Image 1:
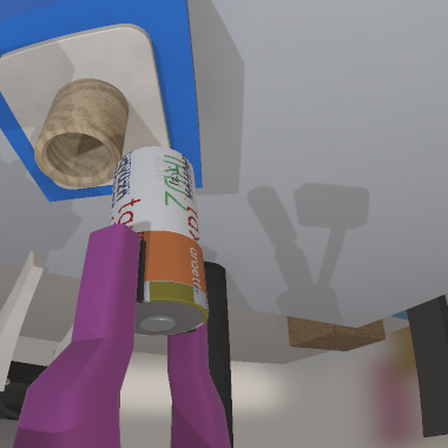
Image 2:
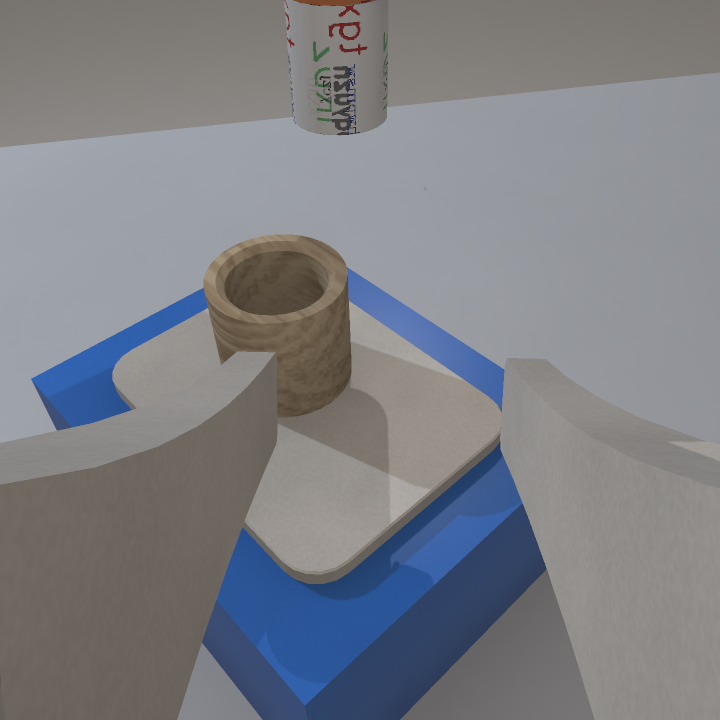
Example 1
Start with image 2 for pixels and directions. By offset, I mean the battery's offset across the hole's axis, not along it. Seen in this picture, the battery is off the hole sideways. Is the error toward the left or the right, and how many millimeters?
Toward the right, 21 mm
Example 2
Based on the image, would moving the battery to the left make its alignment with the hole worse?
No
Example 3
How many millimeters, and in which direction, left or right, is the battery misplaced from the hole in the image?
21 mm, right
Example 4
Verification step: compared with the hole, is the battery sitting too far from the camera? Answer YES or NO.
YES
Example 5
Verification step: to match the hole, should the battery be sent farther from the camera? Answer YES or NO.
NO
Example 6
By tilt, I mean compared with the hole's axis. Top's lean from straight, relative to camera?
4° away from the camera.
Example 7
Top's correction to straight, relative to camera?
4° toward the camera.
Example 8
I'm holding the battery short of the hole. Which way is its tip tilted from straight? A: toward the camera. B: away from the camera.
A
